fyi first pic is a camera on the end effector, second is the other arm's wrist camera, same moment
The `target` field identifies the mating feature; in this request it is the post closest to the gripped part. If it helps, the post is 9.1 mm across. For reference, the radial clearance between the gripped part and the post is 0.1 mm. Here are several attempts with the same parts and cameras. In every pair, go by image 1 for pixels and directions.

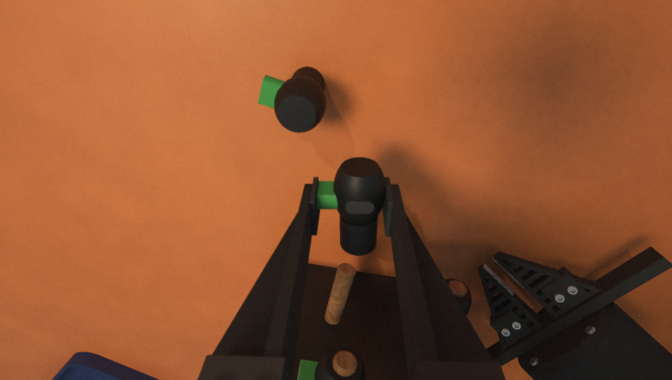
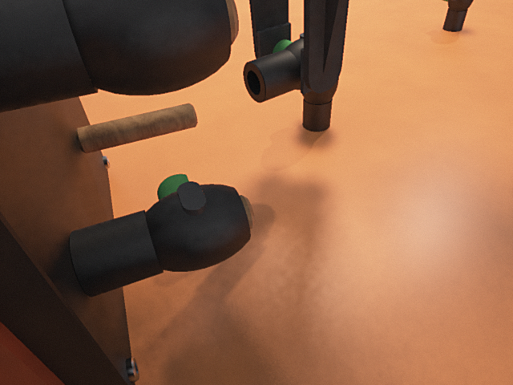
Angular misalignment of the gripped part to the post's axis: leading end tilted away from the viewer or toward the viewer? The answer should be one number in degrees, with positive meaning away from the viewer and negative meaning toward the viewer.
4

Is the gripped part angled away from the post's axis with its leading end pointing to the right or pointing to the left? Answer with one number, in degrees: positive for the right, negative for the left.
11

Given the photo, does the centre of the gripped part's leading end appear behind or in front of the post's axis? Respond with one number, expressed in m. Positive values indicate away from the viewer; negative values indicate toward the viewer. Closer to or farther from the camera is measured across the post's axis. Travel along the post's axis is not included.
-0.0070
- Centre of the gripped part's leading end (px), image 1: [358, 242]

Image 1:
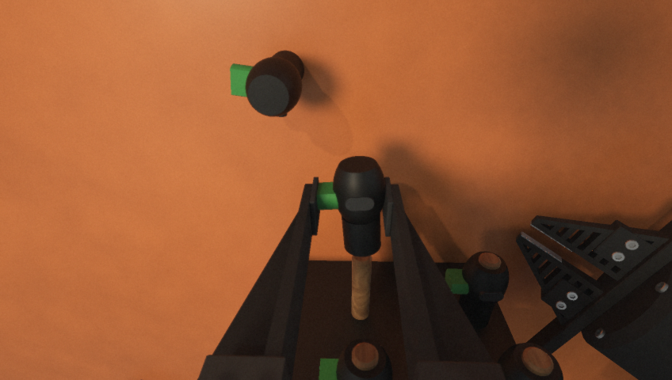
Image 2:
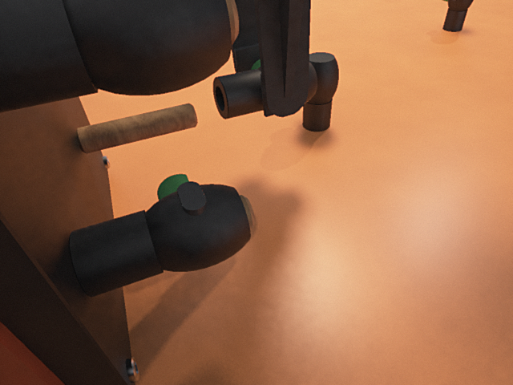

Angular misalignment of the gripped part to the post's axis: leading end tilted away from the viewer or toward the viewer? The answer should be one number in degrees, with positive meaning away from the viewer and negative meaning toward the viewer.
-2

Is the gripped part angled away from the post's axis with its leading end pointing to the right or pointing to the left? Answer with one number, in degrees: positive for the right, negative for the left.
4

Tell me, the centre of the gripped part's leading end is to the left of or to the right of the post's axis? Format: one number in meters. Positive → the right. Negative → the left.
0.0001

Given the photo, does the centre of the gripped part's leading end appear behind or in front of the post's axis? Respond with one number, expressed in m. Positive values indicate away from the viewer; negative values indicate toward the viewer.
-0.0039
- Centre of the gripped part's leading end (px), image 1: [362, 244]

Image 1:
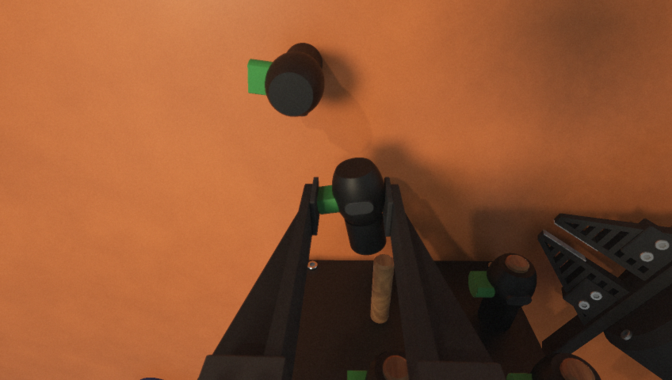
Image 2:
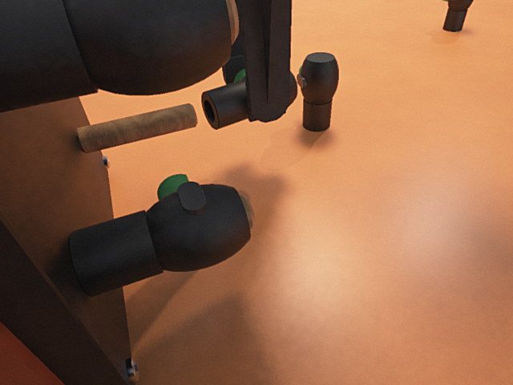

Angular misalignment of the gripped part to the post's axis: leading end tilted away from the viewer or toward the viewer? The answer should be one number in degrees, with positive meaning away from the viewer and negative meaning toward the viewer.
2

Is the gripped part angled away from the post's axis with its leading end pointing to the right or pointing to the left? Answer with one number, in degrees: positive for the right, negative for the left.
9

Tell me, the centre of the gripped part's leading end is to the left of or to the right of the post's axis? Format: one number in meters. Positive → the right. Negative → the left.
-0.0075

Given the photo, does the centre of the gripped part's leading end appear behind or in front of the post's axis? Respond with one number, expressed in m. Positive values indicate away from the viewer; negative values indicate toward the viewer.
0.0029
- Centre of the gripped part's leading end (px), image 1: [368, 242]

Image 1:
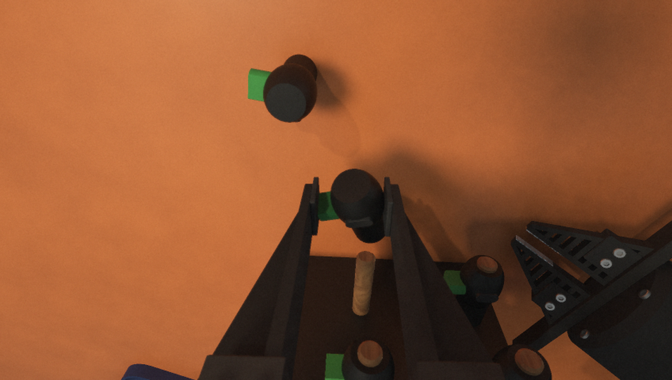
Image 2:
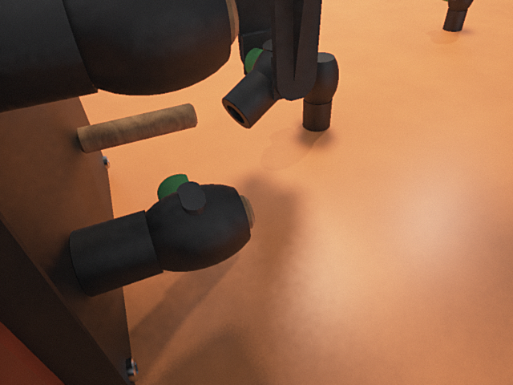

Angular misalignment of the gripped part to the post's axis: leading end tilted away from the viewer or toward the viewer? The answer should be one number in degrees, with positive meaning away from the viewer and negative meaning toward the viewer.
27

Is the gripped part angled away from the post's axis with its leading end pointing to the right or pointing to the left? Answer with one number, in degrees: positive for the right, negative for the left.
13

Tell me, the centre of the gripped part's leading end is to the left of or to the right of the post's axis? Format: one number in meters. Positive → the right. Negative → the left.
0.0008

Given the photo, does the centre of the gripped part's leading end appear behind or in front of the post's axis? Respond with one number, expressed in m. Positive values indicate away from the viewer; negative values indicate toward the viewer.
0.0034
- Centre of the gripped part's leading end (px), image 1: [371, 227]

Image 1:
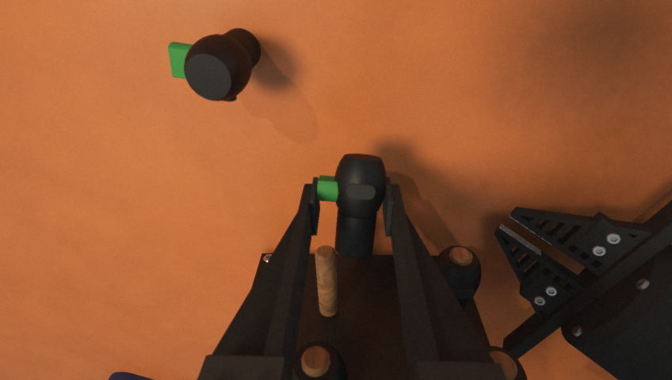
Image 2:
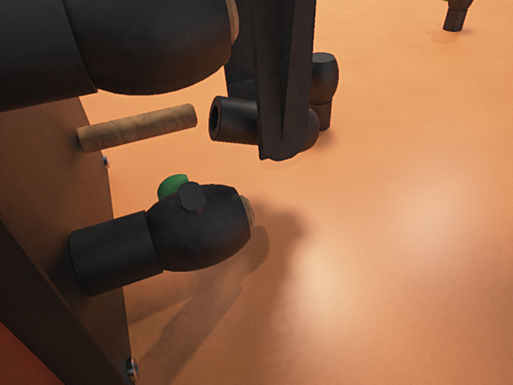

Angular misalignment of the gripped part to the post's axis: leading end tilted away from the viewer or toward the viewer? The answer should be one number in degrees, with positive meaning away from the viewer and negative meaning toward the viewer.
-20

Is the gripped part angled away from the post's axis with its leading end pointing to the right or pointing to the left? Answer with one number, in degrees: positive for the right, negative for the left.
-6

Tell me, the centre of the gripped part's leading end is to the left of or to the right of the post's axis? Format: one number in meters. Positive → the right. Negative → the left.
0.0119

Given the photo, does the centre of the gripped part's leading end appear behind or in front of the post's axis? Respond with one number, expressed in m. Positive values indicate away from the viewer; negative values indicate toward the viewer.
-0.0038
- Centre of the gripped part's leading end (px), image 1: [353, 249]

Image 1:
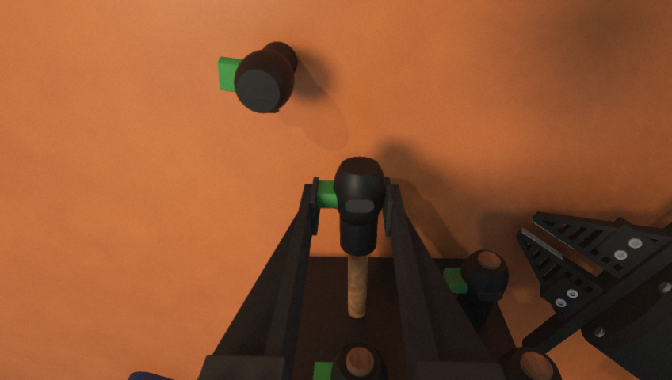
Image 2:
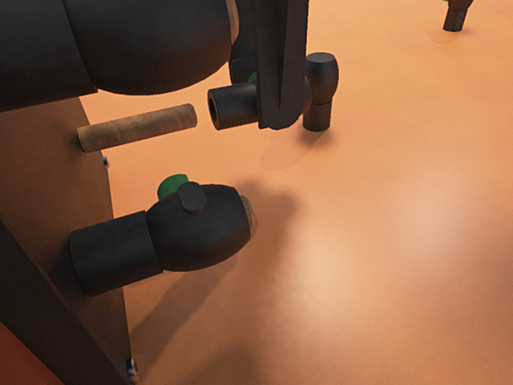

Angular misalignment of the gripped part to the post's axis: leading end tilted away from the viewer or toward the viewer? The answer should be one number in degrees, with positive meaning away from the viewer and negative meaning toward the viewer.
-2

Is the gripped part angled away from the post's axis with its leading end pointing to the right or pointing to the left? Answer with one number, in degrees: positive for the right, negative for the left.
0

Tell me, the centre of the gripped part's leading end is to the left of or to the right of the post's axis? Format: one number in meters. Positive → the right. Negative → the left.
-0.0001

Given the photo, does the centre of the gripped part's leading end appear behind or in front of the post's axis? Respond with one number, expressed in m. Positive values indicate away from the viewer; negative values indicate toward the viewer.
0.0000
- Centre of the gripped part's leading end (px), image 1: [358, 243]
